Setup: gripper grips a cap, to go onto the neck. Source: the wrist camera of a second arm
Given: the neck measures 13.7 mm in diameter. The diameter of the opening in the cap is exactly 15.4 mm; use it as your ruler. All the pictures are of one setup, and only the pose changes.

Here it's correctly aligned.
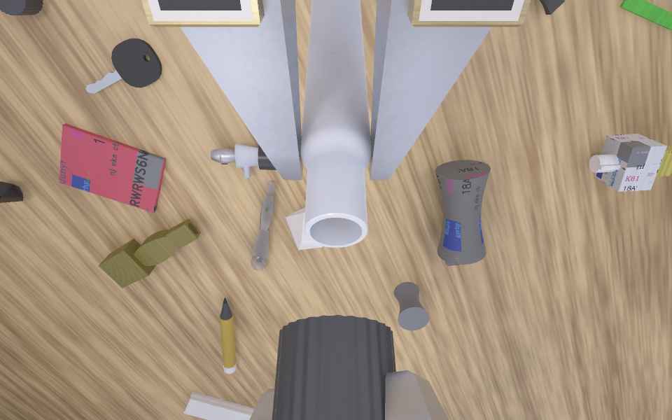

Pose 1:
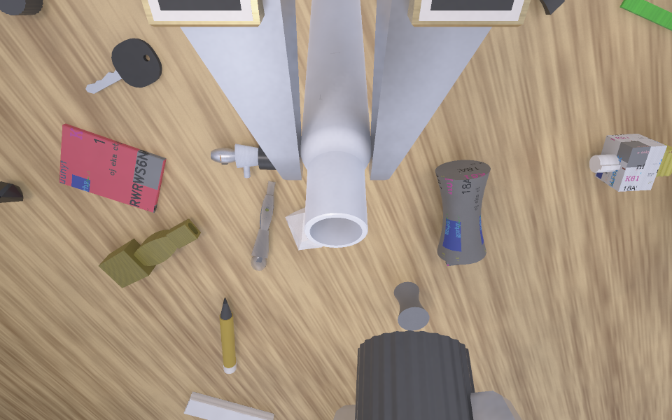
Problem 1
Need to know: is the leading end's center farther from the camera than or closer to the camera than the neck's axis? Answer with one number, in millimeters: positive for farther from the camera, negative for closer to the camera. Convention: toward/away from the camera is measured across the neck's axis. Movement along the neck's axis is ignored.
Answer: 6.0

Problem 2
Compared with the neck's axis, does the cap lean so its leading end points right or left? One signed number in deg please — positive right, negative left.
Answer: 4
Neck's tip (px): [335, 232]
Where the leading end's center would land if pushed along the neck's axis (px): [399, 243]
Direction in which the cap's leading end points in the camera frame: [0.08, -0.75, 0.66]

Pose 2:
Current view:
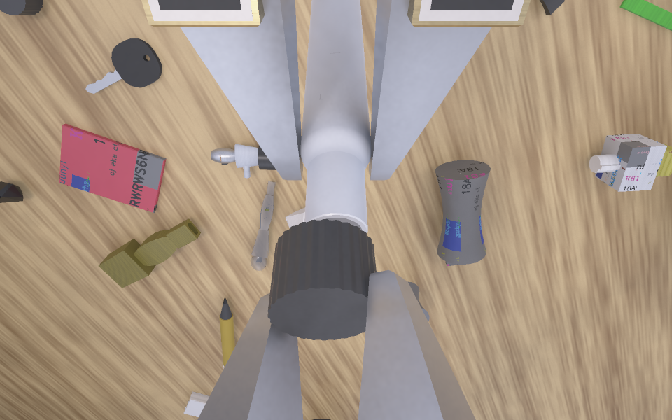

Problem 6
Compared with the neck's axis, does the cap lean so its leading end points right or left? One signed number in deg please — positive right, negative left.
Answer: -1
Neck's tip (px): [335, 232]
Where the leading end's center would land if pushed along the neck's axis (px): [325, 232]
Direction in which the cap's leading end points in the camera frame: [-0.01, -0.74, 0.67]

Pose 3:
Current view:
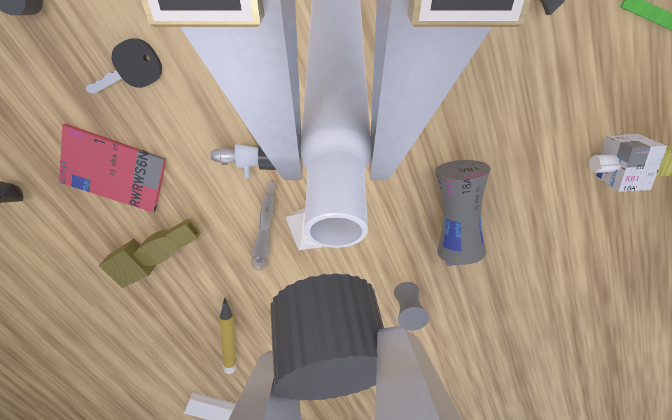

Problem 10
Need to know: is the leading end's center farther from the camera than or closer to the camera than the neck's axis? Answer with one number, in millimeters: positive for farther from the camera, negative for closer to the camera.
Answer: 1.5

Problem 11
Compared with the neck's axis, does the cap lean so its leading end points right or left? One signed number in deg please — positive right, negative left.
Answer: -9
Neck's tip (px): [335, 232]
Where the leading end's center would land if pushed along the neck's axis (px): [324, 236]
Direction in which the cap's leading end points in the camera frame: [-0.16, -0.74, 0.66]
